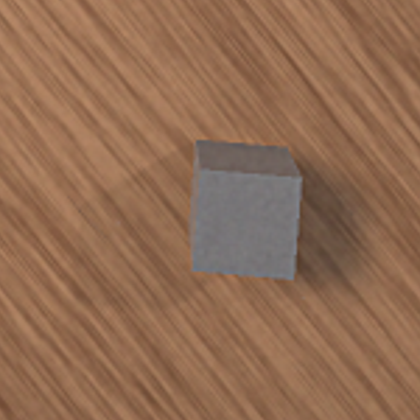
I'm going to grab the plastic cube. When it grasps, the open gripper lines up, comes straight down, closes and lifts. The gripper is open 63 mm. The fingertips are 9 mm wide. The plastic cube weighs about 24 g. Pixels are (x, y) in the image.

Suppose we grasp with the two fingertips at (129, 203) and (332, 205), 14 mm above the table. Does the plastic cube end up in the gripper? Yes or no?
Yes
